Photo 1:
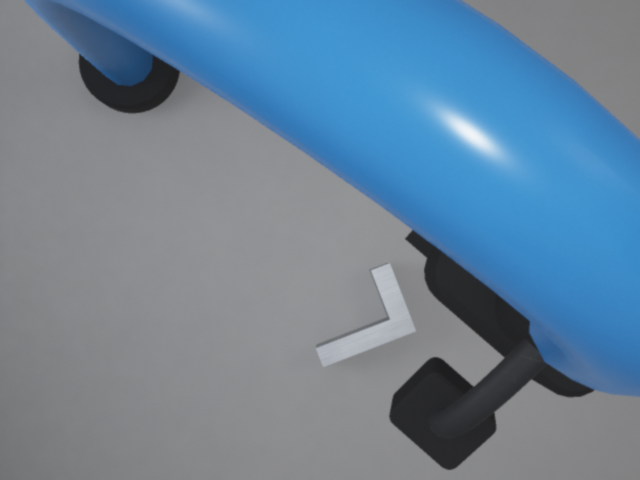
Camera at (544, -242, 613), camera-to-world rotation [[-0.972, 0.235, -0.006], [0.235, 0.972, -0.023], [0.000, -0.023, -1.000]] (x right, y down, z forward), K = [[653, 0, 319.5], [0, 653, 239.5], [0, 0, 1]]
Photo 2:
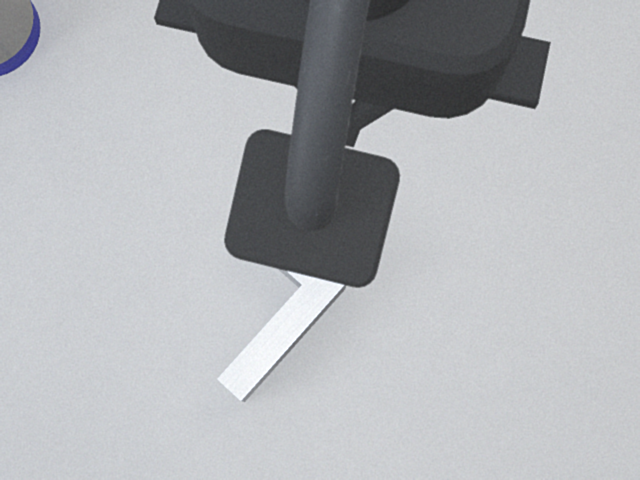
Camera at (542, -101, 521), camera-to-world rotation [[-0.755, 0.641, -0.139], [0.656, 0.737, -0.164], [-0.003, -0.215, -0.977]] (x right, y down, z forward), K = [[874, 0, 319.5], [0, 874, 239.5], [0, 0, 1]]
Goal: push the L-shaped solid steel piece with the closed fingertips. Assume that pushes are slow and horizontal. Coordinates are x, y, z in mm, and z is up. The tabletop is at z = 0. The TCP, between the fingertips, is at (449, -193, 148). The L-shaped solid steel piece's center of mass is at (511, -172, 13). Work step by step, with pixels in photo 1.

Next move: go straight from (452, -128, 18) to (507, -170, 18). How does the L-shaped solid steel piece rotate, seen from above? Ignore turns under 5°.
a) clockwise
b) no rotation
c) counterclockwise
Center of mass: (373, 321)
Path: (447, 353) to (378, 323)
Looking along the push, its line passes 1 mm right of the center of mass.
The fingertip meets that side 45° from head-on, so it slides along it, and the force ends up right of the center of mass.
That turns it counterclockwise.
Answer: c
